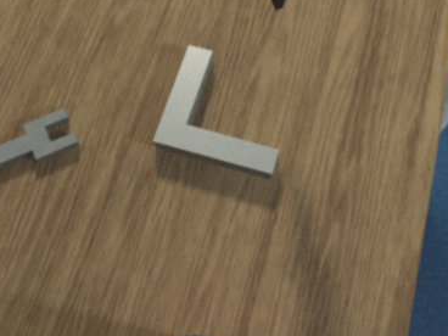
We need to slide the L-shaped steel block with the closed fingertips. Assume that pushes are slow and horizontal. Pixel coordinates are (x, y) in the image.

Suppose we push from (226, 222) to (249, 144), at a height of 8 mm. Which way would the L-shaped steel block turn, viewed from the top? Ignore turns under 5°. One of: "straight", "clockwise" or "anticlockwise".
anticlockwise
